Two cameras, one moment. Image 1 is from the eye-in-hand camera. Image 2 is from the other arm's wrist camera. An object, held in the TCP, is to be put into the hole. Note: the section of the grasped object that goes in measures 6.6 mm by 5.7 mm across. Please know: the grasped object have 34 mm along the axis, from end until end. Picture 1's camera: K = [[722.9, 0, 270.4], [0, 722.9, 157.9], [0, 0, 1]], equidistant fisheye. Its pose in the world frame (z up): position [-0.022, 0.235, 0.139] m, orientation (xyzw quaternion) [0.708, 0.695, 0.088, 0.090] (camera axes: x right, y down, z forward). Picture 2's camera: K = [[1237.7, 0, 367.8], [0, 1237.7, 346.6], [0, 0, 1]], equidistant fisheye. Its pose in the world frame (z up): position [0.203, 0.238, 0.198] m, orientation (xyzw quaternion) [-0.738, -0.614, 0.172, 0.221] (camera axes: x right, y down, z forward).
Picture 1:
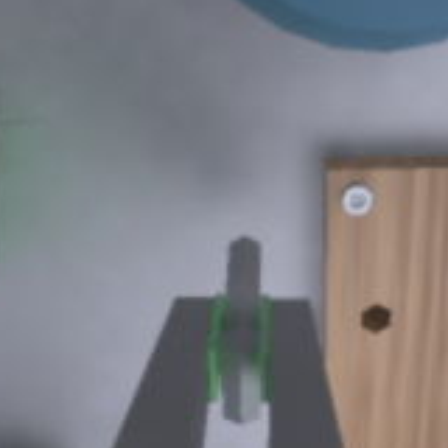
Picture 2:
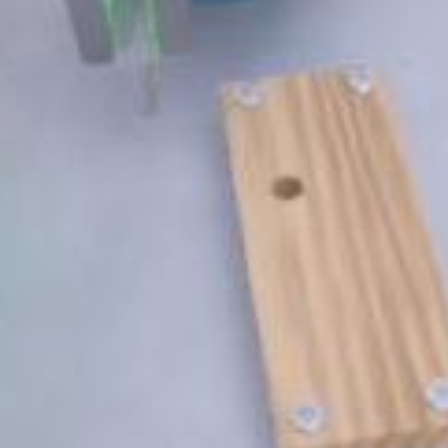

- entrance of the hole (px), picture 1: [376, 318]
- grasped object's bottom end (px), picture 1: [245, 249]
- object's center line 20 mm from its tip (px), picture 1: [242, 314]
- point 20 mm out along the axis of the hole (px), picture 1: [391, 369]
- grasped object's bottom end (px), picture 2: [147, 107]
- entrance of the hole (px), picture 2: [287, 188]
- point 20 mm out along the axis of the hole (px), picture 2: [284, 119]
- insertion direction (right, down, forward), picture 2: [-0.02, 0.54, 0.84]
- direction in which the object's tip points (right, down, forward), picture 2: [-0.05, 0.41, 0.91]
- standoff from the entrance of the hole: 8.6 mm
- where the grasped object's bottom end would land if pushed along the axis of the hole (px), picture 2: [151, 136]
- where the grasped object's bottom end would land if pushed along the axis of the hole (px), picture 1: [246, 233]
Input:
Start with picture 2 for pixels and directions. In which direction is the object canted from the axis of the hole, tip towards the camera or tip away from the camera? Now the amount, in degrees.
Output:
8.7° away
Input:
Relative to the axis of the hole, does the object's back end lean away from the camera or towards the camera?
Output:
towards
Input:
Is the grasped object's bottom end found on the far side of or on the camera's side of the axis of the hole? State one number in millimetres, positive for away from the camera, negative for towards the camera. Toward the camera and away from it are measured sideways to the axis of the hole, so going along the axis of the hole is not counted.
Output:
18.4
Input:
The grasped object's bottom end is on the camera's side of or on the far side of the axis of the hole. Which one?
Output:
far side
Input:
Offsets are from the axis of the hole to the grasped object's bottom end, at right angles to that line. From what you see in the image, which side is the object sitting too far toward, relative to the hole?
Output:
The left
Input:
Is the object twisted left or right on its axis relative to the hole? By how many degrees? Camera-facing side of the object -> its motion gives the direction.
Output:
1.0° left
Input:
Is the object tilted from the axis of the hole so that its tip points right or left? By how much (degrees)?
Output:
0.5° left
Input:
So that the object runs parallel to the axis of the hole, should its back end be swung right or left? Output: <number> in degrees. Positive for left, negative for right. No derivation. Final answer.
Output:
0.5
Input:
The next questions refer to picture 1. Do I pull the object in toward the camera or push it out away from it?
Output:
Push it out away from the camera, 22.1 mm.
